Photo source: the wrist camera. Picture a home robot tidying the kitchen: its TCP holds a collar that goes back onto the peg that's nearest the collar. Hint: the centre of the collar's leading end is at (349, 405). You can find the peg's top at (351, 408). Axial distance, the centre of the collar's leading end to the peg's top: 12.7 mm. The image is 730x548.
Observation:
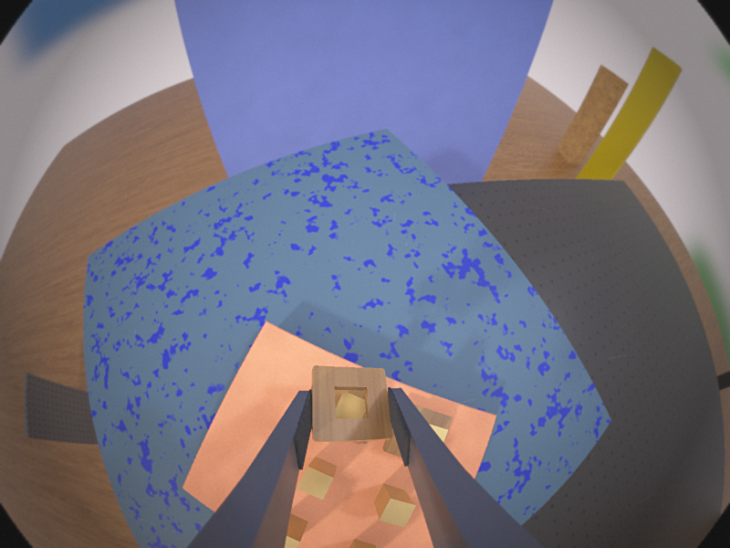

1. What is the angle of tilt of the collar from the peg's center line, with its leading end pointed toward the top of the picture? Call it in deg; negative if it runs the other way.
-14
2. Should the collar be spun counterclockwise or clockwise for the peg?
Clockwise
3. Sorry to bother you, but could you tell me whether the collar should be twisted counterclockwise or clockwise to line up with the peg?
Clockwise
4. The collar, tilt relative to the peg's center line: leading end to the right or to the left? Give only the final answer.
left
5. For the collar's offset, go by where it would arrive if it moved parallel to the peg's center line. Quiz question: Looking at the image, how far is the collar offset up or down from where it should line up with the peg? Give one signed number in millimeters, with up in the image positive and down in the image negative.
+1 mm
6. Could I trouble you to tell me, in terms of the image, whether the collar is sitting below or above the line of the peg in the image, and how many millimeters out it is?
Above, 1 mm
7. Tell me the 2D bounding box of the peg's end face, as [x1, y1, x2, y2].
[332, 390, 369, 426]
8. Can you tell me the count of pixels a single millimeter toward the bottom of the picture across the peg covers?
2.3
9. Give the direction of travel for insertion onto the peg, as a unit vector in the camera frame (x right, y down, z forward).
[-0.05, 0.48, 0.88]
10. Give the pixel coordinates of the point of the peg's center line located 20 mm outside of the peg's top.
(351, 408)
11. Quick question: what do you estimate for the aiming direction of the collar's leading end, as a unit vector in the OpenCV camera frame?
[-0.27, 0.66, 0.70]
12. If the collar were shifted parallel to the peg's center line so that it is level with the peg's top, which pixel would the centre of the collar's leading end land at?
(349, 405)
